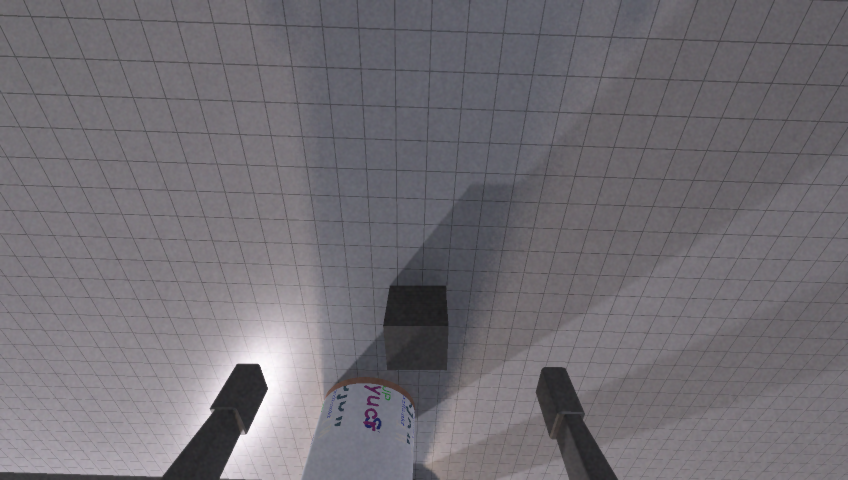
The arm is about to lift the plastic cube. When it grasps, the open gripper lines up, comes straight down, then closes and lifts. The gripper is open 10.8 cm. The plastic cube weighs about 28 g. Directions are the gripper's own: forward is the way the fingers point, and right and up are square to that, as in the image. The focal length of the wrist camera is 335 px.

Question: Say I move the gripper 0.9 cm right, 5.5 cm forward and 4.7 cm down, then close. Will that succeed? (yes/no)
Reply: no

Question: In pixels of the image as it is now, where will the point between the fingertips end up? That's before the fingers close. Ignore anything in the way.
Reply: (424, 351)

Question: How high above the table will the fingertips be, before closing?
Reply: 0.8 cm

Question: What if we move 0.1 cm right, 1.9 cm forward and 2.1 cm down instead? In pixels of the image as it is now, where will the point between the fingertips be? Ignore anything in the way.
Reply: (407, 373)

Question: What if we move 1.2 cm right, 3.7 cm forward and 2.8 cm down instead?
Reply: (430, 353)

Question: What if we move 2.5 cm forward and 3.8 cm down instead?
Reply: (406, 386)

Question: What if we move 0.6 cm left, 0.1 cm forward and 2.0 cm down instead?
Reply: (389, 408)

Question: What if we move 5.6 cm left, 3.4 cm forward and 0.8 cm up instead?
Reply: (288, 304)

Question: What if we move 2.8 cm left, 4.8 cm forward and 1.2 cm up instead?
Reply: (352, 280)

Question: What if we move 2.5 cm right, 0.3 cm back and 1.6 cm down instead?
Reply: (463, 411)
